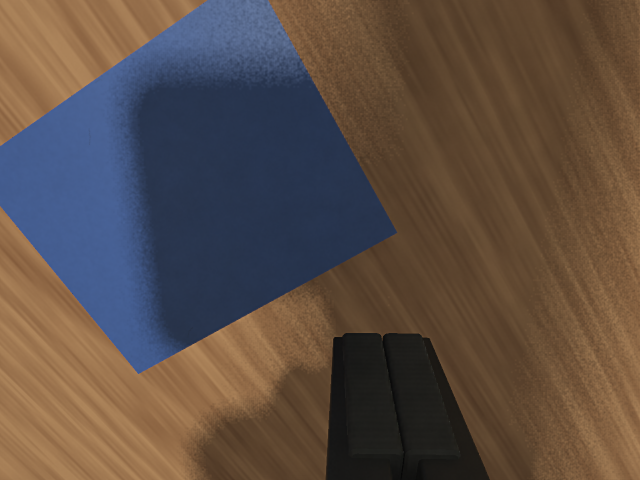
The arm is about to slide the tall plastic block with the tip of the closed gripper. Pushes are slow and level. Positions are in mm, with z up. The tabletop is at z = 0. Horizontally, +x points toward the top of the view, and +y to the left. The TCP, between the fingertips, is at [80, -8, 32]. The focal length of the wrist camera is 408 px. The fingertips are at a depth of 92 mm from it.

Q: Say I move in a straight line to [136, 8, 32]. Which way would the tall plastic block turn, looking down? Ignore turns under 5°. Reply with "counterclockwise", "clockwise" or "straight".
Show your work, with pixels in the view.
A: The push goes from [379, 360] to [304, 103].
In the view, it goes mostly up.
The center of mass is at [236, 170].
The push's line passes right of the center of mass.
Pushing up, right of the center of mass, turns it counterclockwise.
Answer: counterclockwise

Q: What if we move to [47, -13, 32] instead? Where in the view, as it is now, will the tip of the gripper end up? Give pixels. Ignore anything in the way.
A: [394, 477]

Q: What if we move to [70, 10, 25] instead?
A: [301, 379]

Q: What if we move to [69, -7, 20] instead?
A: [368, 371]
